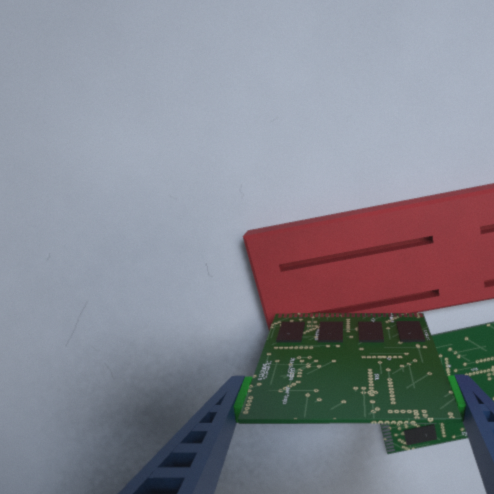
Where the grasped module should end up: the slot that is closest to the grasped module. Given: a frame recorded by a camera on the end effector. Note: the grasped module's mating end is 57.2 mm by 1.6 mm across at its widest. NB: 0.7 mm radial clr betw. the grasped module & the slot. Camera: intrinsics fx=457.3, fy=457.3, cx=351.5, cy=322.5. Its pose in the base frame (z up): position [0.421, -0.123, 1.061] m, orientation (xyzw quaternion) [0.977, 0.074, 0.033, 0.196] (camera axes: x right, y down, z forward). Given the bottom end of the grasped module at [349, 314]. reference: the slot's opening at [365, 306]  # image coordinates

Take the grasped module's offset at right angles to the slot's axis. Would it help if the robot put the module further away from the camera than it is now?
No
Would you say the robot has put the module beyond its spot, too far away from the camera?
Yes
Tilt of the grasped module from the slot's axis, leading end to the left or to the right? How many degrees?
2 degrees right
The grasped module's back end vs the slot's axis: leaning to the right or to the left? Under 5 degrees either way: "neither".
neither
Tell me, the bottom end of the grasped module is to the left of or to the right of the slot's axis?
left
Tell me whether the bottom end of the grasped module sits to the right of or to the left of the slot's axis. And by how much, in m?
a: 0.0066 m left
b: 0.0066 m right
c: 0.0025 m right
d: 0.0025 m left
a
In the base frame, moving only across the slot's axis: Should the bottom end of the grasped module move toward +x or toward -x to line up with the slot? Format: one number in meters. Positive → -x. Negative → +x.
-0.0059
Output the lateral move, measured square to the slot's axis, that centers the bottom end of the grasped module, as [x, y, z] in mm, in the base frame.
[5.9, 3.3, 0.0]
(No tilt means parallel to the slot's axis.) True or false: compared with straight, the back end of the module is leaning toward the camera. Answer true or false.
false
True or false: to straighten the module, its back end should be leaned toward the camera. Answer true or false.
true
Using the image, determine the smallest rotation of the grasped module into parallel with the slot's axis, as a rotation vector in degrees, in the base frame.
[-3, 1, 0]
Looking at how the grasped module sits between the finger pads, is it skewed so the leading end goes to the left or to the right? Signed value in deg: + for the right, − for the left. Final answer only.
0
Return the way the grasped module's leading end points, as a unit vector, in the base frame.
[0.02, 0.04, -1.00]
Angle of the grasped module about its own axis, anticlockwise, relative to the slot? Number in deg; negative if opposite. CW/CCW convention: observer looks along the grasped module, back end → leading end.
-10
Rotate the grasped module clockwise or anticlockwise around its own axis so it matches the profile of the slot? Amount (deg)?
10 degrees anticlockwise
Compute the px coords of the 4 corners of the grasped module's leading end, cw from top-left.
[278, 313], [421, 312], [420, 316], [278, 316]
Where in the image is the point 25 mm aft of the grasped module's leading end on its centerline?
[349, 344]
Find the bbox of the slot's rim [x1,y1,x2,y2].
[291, 289, 439, 322]
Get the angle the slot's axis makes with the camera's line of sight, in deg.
21
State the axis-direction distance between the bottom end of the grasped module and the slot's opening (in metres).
0.0031
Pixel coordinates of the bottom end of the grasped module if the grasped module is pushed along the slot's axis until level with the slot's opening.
[349, 311]
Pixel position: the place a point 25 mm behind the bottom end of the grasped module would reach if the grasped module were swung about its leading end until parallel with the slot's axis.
[351, 342]
